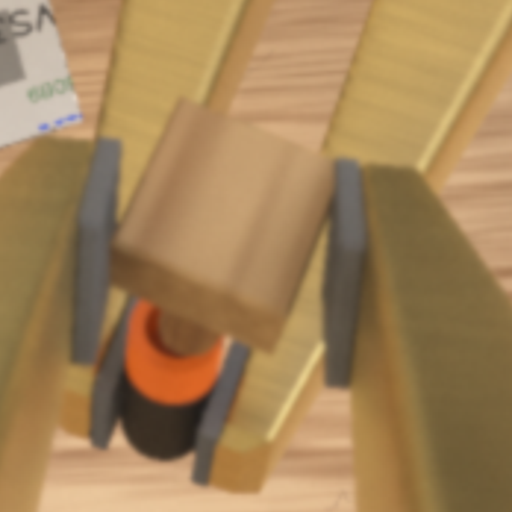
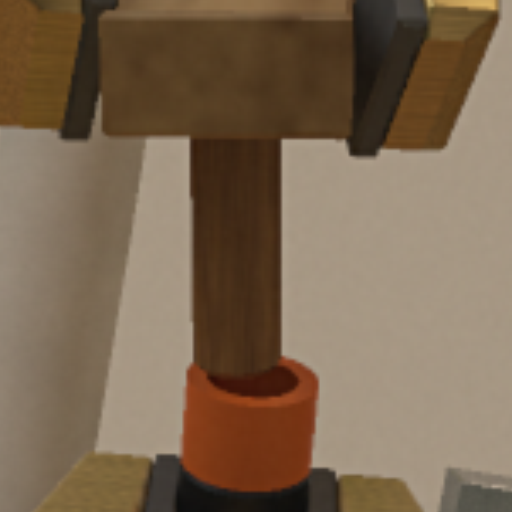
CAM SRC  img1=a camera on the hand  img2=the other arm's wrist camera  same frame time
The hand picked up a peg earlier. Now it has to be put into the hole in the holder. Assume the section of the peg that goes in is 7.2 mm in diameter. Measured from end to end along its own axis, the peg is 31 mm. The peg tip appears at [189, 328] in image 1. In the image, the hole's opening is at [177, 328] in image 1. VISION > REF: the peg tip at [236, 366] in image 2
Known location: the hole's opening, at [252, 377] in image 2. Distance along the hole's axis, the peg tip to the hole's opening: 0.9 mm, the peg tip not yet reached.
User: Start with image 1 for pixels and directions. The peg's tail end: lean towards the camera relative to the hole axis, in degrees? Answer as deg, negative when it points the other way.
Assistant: +4.5

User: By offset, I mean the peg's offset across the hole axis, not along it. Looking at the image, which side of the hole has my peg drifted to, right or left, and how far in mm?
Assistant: Right, 1.4 mm

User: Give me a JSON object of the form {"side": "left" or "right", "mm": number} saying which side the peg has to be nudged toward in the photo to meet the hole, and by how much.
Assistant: {"side": "left", "mm": 1.4}
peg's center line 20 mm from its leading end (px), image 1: [216, 249]
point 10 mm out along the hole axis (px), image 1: [184, 283]
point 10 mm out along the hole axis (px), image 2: [262, 264]
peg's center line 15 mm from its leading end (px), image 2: [235, 189]
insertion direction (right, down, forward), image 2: [-0.08, 0.93, 0.35]
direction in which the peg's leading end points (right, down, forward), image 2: [0.01, 0.96, 0.29]
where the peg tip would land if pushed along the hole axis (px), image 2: [235, 376]
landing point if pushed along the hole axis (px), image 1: [189, 332]

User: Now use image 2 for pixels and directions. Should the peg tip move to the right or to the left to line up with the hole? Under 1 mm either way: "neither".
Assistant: right
